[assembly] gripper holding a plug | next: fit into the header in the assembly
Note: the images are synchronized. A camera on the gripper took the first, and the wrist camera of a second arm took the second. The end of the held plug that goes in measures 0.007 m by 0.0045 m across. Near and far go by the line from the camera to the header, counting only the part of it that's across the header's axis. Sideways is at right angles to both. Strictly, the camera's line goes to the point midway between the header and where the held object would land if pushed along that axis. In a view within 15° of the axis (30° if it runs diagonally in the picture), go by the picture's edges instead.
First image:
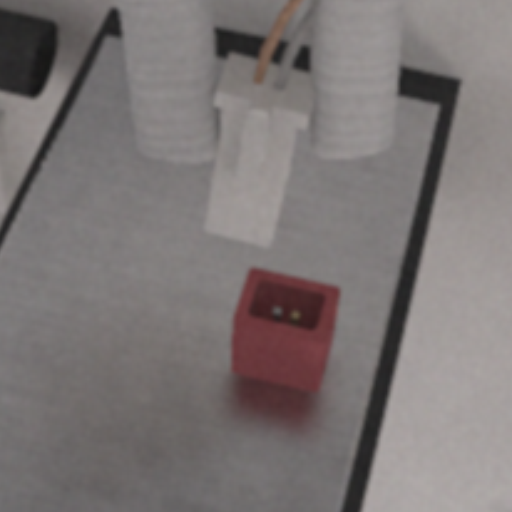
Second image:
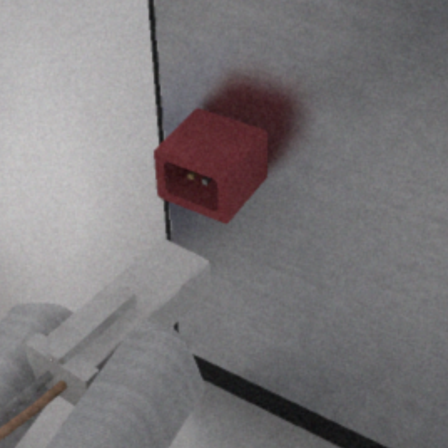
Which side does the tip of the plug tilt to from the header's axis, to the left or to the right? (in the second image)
right

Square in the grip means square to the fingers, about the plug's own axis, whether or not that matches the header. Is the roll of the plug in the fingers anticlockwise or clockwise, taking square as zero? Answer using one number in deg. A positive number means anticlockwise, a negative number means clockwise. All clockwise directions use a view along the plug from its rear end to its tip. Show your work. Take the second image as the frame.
Across its tip, its midline runs from [163, 250] to [212, 275]
Square in the fingers, that would run from [164, 256] to [211, 269]
So it's rolled about 15° clockwise
=> -15

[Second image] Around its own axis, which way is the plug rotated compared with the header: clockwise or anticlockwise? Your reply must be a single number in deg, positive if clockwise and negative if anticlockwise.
-1

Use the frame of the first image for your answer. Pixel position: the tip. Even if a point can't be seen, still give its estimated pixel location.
[241, 224]

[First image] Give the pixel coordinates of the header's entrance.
[287, 304]

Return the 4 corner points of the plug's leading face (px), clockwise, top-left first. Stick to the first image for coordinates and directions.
[214, 198], [279, 216], [269, 250], [203, 232]

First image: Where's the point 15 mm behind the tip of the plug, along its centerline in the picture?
[259, 131]

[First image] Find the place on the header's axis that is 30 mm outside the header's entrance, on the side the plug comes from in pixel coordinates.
[306, 110]

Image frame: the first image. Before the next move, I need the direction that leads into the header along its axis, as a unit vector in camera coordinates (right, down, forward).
[-0.06, 0.56, 0.83]

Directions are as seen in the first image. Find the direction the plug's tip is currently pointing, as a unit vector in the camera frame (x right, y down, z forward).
[-0.15, 0.50, 0.85]

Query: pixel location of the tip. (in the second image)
[187, 262]

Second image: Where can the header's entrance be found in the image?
[190, 186]

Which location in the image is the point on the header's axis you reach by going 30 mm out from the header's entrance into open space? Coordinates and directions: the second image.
[39, 349]

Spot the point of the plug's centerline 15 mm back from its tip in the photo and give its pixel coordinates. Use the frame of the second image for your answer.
[100, 340]

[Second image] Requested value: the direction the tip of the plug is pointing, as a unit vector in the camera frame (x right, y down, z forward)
[0.67, -0.45, 0.58]

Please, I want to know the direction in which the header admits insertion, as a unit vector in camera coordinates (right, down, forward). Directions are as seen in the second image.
[0.60, -0.52, 0.62]

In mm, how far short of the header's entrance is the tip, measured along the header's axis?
10.1 mm

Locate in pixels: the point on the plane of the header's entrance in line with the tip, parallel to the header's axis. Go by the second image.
[232, 211]

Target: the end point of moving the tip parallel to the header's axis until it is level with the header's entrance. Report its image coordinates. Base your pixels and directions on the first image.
[238, 282]
